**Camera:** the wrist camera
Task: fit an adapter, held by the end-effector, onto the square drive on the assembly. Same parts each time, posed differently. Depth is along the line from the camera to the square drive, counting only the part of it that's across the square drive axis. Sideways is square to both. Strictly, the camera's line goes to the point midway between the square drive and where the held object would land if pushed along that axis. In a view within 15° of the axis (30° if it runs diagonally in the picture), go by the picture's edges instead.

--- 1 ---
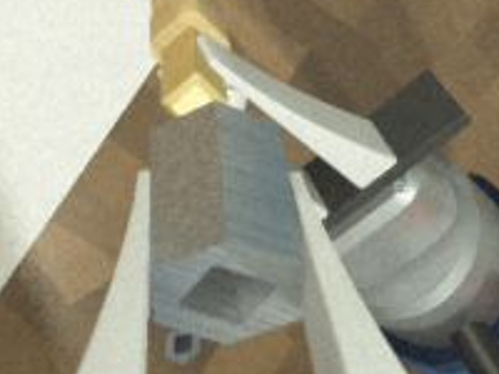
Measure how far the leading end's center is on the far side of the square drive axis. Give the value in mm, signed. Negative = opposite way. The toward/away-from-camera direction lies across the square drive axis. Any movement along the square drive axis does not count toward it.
-5.0
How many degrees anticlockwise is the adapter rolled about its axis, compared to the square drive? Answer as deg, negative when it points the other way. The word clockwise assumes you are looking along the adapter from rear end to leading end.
+19.8
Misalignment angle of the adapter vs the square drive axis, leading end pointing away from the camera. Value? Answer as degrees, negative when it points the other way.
-17.5
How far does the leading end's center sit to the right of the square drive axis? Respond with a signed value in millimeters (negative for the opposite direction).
+3.1
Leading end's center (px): (214, 151)
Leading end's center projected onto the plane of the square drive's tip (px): (206, 88)

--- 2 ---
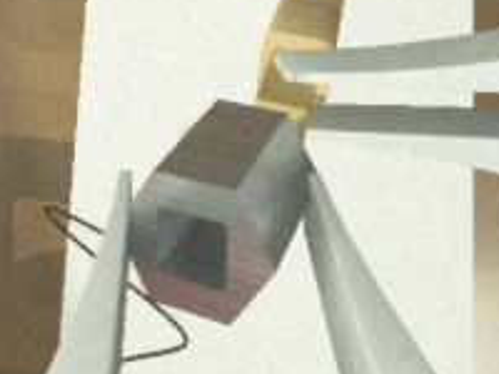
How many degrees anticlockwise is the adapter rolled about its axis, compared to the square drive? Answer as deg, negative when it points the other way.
+5.1
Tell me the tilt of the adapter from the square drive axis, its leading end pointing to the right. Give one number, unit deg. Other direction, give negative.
+8.4
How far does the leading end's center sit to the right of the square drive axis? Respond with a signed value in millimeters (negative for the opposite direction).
-3.5
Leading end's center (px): (249, 162)
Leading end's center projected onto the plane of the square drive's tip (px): (261, 128)

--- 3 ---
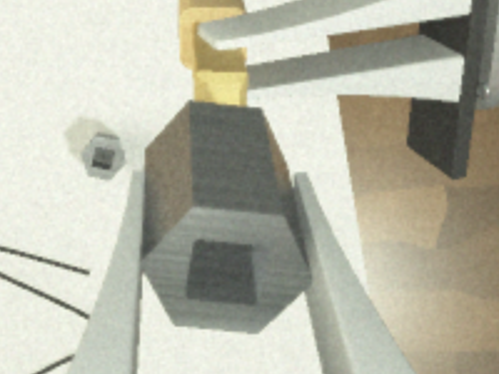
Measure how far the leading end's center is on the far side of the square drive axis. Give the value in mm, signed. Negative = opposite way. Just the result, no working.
+0.3
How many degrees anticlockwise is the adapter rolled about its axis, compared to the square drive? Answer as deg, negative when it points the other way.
-6.5
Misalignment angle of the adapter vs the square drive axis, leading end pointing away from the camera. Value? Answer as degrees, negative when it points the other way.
-5.3
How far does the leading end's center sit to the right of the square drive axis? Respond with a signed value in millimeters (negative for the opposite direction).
-2.7
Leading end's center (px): (216, 156)
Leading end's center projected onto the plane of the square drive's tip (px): (210, 101)

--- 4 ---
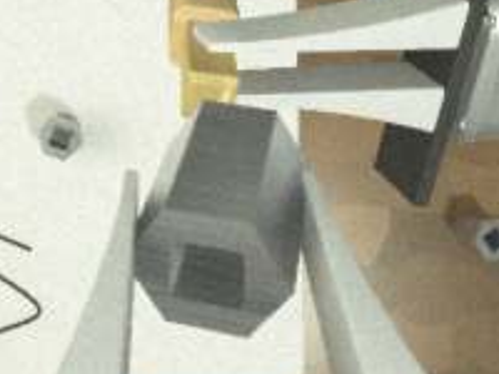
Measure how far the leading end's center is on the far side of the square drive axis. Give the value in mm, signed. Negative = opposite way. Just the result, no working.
-0.1
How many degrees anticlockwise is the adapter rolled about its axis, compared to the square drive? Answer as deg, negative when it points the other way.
+8.2
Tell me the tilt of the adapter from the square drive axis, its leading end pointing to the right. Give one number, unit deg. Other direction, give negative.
+14.8
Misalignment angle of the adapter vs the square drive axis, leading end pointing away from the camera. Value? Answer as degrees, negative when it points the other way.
-5.4
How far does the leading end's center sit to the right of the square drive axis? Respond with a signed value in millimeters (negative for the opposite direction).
+4.7
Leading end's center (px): (238, 156)
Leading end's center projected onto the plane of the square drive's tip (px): (229, 99)

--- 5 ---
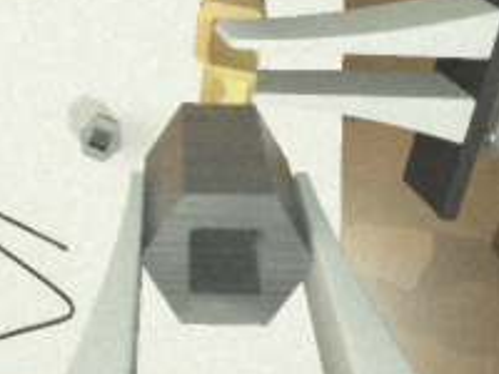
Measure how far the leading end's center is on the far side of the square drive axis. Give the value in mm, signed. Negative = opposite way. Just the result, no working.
+1.9
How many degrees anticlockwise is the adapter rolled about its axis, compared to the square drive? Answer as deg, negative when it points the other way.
+8.7
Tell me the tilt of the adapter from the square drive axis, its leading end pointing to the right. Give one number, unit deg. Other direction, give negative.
-5.0
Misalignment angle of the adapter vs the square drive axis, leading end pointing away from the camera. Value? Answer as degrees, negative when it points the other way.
-0.4
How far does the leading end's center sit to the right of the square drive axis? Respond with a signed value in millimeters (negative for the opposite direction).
-1.7
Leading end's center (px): (216, 158)
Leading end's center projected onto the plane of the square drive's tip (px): (219, 102)

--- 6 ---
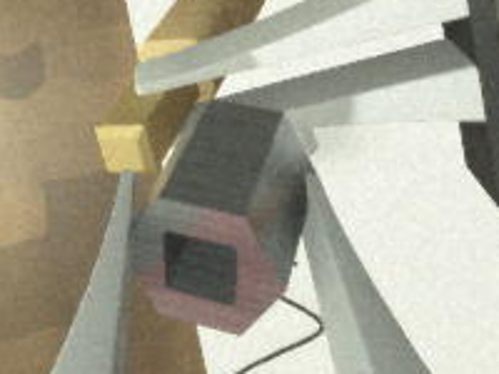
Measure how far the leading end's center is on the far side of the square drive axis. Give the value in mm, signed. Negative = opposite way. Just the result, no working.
-16.5
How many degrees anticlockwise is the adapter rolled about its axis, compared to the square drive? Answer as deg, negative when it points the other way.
-14.9
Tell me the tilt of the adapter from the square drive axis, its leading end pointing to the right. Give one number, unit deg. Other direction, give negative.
0.0
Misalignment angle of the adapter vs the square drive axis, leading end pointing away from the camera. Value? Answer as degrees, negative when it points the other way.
0.0
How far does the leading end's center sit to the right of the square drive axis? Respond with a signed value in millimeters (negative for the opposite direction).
+23.4
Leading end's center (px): (245, 157)
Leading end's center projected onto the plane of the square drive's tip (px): (245, 157)

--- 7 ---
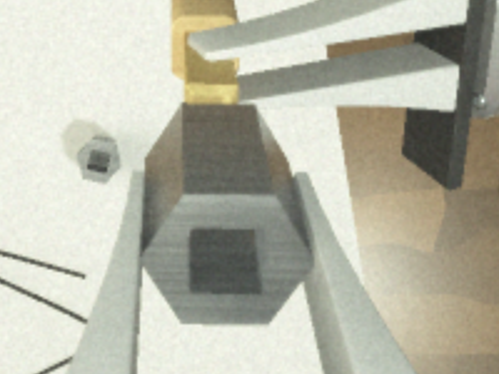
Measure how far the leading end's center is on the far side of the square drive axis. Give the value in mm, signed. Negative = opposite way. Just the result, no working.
0.0
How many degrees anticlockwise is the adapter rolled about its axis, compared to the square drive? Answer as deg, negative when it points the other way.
0.0
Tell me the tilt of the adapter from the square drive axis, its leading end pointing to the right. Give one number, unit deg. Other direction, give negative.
0.0
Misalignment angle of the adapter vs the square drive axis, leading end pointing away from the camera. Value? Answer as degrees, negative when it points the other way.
0.0
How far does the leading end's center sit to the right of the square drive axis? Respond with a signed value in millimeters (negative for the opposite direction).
0.0
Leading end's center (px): (216, 158)
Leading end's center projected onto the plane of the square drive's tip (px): (211, 112)

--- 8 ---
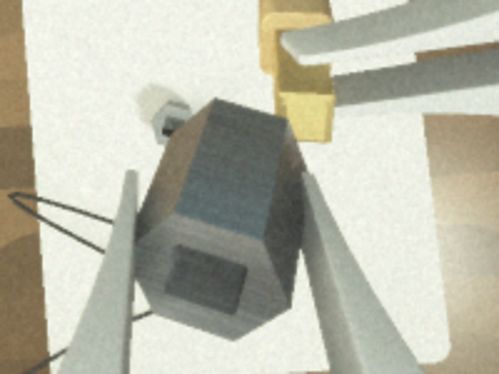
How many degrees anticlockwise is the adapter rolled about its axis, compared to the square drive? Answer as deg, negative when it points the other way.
-9.0
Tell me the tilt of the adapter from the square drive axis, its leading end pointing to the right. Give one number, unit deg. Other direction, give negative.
+9.8
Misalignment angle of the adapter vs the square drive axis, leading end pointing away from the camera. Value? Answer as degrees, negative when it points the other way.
-5.6
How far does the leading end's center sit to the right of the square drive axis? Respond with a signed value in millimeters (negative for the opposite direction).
-14.5
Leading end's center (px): (239, 155)
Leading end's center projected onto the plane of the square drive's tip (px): (240, 119)
